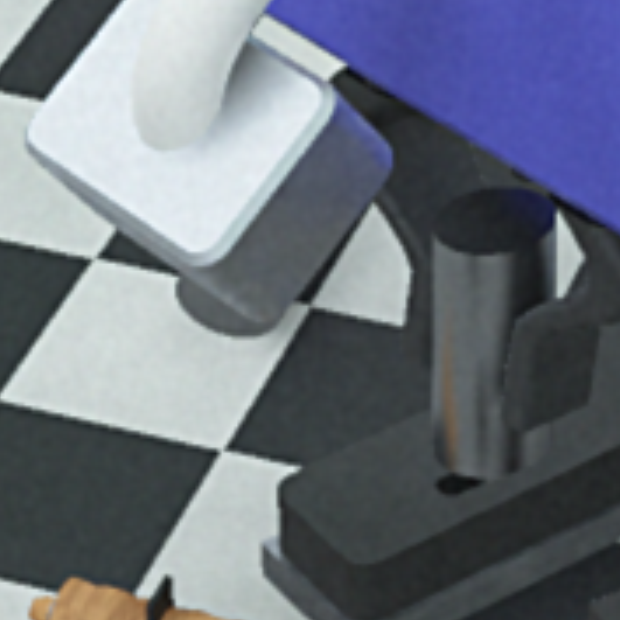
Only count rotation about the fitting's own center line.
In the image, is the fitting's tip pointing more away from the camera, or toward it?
away

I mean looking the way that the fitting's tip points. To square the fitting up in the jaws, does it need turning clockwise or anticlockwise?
anticlockwise
